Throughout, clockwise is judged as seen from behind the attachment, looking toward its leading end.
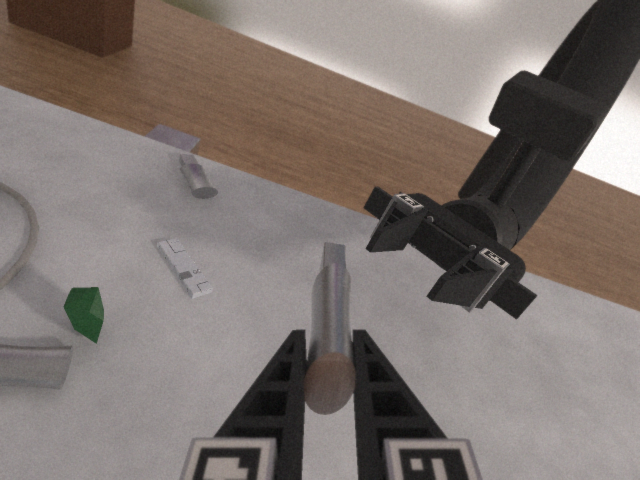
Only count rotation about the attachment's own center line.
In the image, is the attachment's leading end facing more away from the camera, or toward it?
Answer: away

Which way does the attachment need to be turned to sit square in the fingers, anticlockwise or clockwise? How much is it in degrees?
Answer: anticlockwise, 10°
